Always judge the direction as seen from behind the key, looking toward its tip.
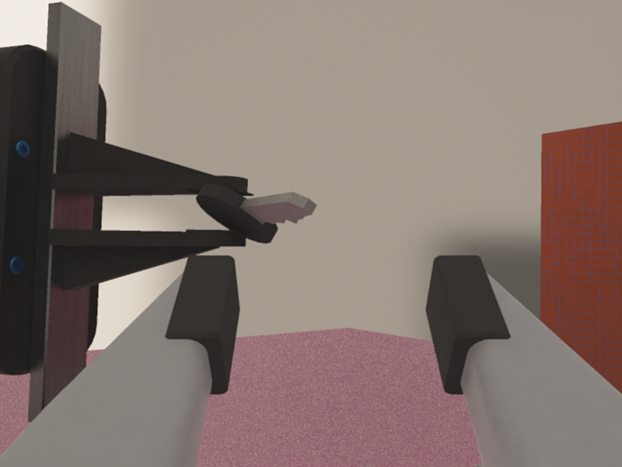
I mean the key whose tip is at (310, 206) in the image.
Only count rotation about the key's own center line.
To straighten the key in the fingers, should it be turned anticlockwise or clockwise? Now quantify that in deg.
31° clockwise
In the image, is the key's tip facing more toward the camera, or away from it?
Toward
